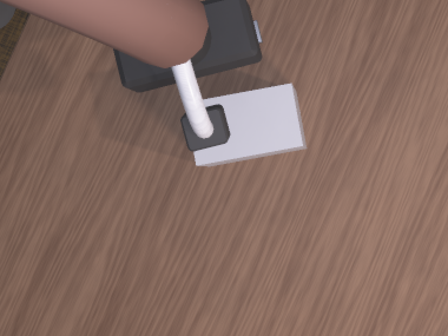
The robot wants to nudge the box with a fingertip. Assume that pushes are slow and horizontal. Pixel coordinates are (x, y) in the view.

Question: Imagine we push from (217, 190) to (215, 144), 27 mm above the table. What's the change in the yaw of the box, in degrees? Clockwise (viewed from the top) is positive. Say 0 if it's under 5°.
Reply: 19
